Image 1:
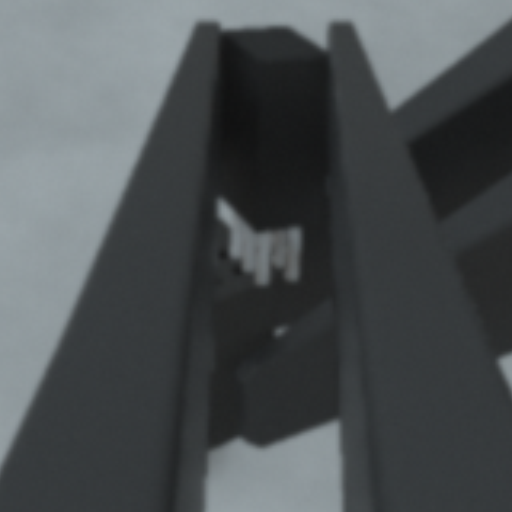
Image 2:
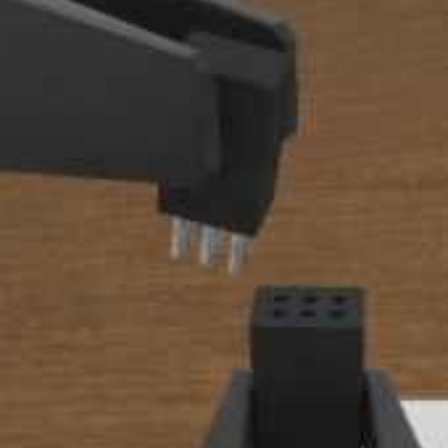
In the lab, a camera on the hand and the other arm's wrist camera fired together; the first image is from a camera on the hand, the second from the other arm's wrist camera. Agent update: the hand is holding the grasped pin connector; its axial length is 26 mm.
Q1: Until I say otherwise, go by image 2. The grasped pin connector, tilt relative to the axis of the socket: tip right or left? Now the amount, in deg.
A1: left, 9°
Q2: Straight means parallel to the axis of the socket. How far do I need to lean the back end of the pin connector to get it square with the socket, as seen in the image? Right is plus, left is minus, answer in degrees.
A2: -9°
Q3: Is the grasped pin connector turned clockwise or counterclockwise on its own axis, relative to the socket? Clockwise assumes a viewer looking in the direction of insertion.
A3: clockwise
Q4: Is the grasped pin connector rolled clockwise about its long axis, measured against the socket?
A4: yes
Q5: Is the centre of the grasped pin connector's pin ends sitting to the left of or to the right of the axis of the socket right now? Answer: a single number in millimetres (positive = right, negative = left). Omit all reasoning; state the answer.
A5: -11
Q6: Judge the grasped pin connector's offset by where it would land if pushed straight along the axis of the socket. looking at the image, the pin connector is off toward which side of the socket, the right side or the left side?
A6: the left side
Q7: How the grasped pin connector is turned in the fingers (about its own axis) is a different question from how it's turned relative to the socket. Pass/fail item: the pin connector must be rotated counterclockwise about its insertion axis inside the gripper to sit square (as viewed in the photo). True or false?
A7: False
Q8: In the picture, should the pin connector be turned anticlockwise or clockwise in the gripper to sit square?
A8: clockwise
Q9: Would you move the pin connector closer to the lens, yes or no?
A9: Yes
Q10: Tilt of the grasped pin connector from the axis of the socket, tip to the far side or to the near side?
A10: far side
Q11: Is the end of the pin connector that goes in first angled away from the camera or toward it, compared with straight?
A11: away
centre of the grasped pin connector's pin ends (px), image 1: [263, 266]
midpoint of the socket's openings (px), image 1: [211, 258]
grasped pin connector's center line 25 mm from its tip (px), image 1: [276, 46]
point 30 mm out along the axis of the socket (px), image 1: [205, 37]
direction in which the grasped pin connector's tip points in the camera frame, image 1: [-0.06, 0.96, 0.27]
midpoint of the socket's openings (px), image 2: [308, 306]
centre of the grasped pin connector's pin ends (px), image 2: [210, 253]
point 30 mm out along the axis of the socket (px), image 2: [305, 60]
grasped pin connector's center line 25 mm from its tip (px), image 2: [232, 63]
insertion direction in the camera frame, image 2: [0.01, 0.85, 0.53]
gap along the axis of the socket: 7 mm
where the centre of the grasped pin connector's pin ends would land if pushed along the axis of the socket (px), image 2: [213, 304]
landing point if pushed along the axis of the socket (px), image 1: [264, 314]
